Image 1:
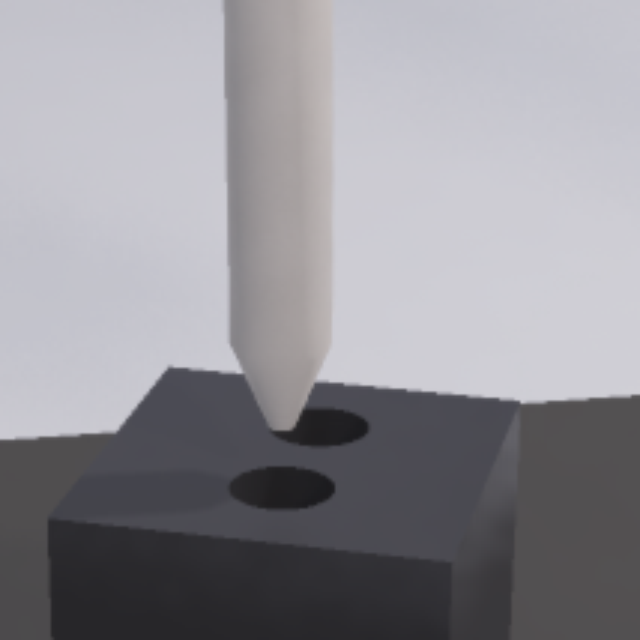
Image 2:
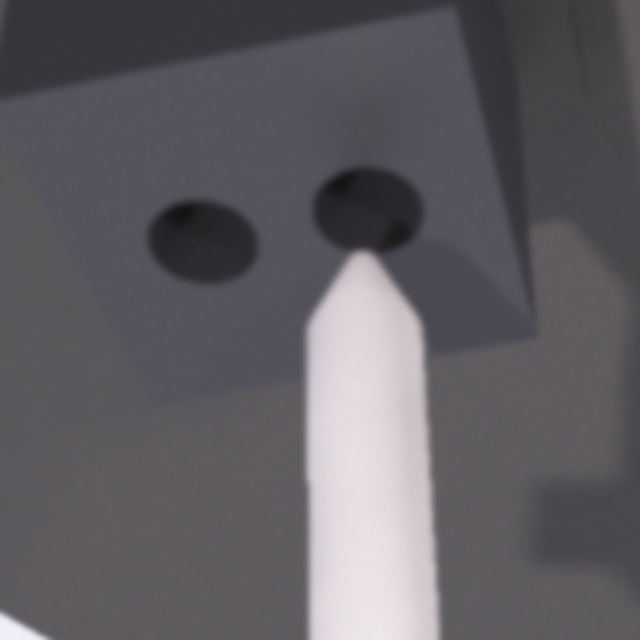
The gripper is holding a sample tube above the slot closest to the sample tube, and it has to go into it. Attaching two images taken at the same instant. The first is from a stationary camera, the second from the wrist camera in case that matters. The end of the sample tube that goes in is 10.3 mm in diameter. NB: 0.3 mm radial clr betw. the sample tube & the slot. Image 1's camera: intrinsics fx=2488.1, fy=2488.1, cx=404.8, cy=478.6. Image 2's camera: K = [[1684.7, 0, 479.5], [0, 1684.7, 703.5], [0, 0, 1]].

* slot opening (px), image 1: [282, 487]
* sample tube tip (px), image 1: [281, 426]
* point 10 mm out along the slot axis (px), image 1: [282, 397]
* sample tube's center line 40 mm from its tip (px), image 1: [278, 38]
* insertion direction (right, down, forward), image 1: [-0.02, 0.91, 0.40]
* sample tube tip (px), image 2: [362, 263]
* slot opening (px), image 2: [368, 212]
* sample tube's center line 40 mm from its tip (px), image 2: [373, 608]
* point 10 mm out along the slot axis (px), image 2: [368, 286]
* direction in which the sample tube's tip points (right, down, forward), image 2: [-0.06, -0.85, 0.53]
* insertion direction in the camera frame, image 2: [-0.04, -0.85, 0.53]
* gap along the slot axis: 6.5 mm
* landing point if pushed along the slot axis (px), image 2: [362, 215]
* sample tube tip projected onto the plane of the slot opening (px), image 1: [281, 485]
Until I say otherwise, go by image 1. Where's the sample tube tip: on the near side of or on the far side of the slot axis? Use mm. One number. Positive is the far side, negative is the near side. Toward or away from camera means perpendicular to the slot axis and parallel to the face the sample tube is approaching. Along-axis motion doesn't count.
0.7
